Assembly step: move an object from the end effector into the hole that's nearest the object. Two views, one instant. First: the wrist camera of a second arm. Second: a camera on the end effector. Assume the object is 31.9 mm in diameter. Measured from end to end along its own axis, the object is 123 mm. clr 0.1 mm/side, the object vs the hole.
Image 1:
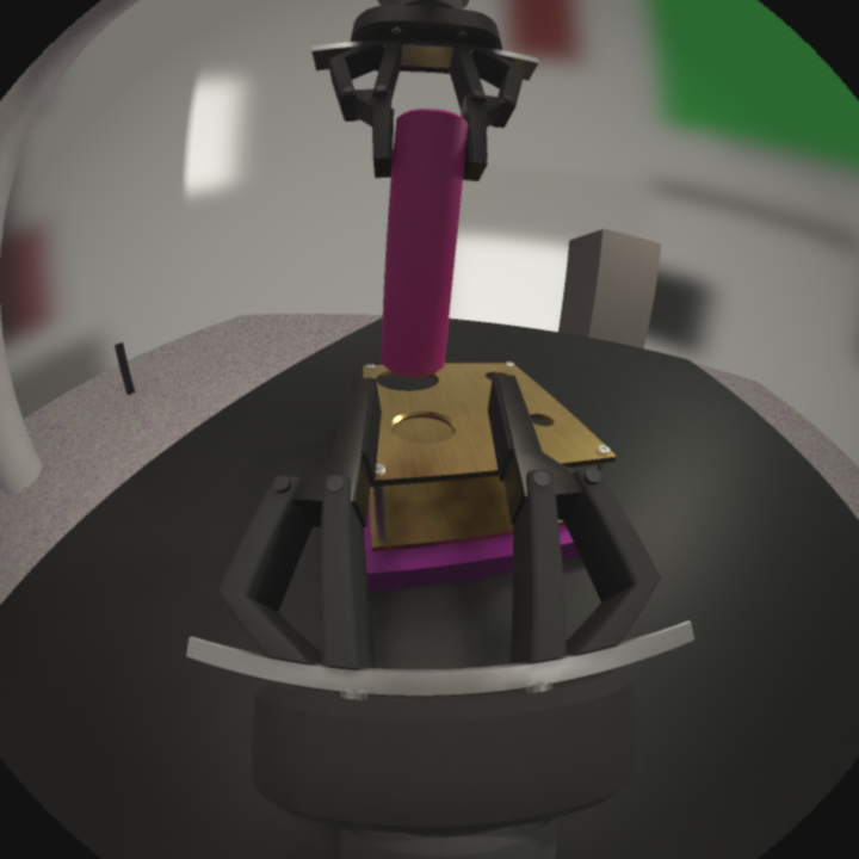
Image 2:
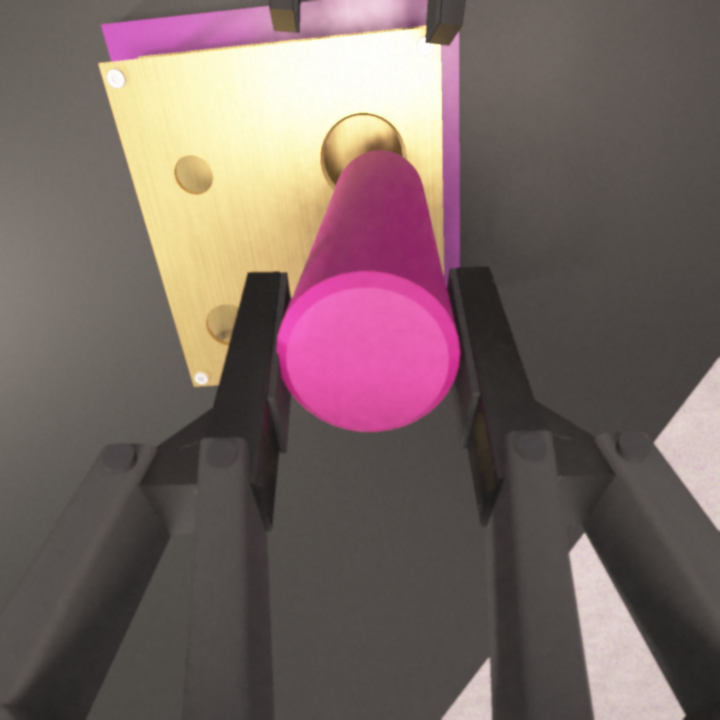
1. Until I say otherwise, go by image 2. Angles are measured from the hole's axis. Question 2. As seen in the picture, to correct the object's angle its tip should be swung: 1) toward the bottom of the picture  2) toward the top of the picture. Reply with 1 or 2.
2
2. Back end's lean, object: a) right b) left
b
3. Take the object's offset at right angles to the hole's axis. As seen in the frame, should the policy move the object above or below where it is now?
Above
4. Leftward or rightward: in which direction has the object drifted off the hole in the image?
Rightward
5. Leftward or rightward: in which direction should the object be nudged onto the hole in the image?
Leftward
